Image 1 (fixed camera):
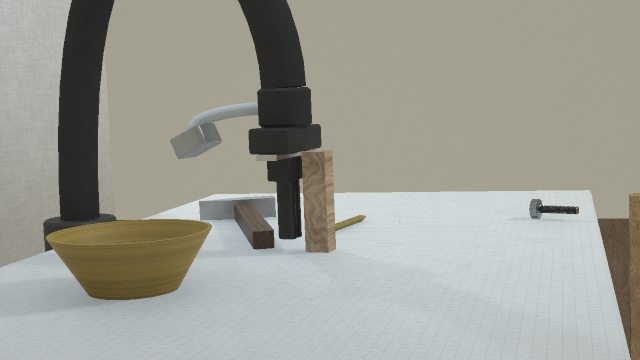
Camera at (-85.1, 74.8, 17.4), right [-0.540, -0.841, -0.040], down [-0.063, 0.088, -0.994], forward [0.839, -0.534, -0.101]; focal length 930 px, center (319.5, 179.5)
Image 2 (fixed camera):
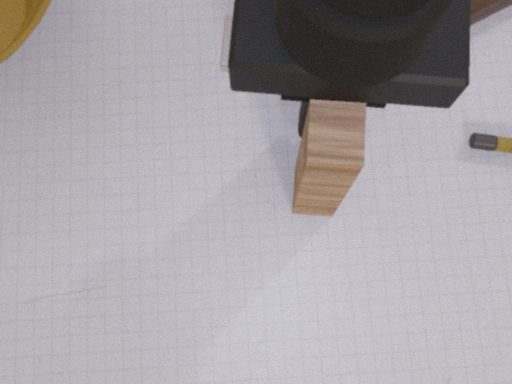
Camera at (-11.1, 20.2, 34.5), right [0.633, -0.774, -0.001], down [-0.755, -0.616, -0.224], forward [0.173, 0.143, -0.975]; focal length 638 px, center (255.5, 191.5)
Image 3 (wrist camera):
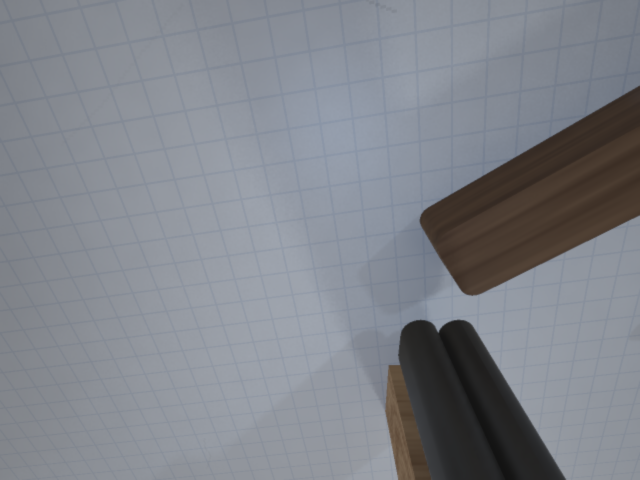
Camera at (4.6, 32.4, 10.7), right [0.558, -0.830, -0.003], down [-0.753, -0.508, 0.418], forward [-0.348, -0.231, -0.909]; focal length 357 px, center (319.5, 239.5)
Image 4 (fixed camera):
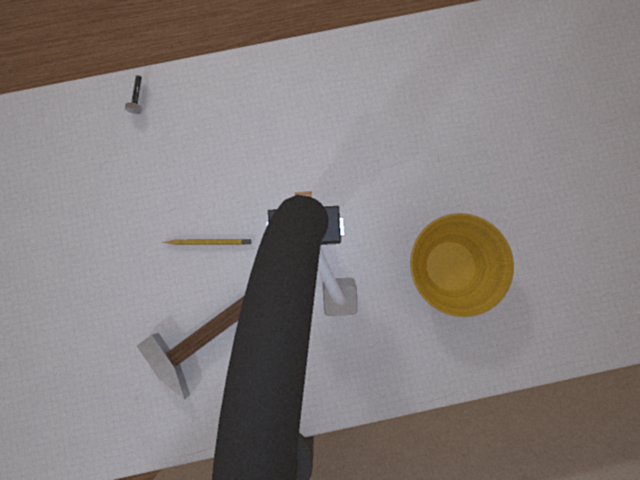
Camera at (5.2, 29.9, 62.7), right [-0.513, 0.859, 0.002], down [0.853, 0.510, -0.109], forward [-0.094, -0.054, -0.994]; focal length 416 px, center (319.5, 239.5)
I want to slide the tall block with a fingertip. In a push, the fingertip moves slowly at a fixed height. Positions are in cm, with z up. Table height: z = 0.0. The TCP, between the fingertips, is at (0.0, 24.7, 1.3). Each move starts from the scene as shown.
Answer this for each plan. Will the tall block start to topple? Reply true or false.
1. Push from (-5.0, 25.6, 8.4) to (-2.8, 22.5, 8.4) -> true
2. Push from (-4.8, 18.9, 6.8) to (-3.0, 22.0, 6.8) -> true
